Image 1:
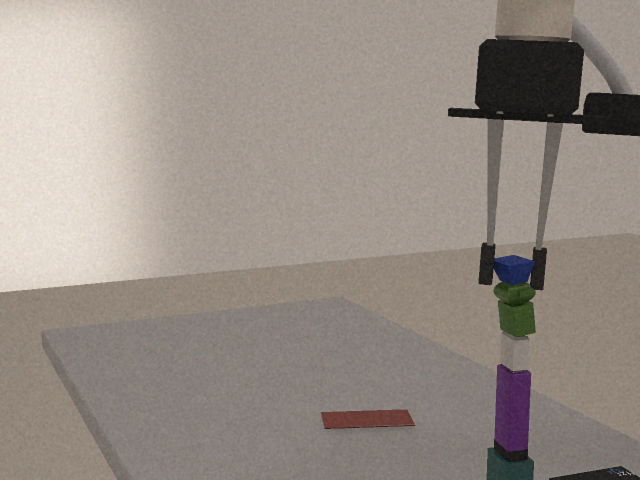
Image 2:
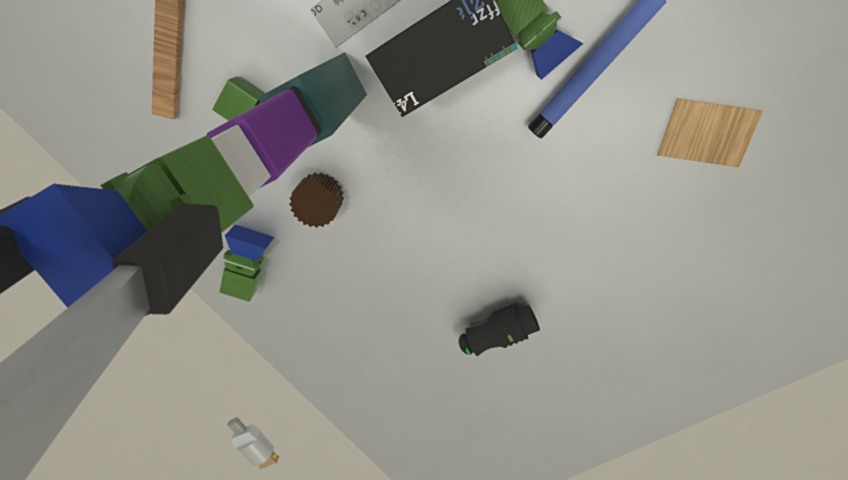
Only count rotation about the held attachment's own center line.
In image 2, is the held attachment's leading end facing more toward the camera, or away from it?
away
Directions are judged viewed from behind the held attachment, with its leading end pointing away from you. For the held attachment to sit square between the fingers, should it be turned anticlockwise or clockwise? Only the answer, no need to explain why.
clockwise
